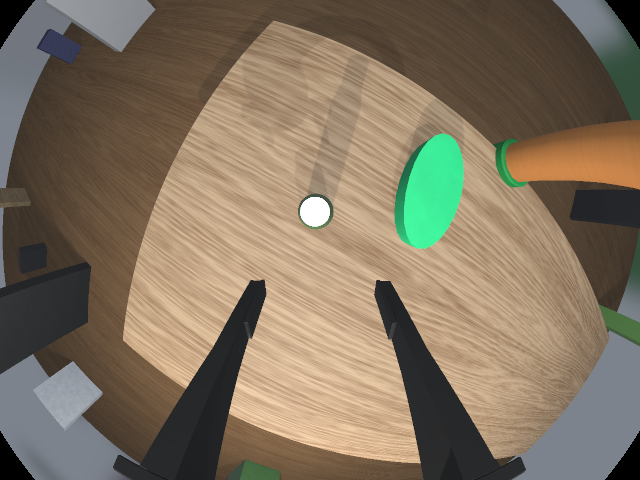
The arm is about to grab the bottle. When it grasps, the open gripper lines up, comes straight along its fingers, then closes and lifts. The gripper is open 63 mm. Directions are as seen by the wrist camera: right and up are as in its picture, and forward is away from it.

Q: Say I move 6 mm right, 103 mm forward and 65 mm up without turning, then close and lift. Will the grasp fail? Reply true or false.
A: false

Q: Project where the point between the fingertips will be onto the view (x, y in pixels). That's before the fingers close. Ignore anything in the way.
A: (326, 202)

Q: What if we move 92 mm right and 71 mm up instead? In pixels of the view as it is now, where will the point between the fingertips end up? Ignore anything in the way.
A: (459, 173)

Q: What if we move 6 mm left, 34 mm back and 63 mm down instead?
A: (309, 416)

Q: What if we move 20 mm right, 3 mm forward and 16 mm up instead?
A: (354, 260)

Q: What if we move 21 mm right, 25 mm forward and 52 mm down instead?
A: (349, 349)
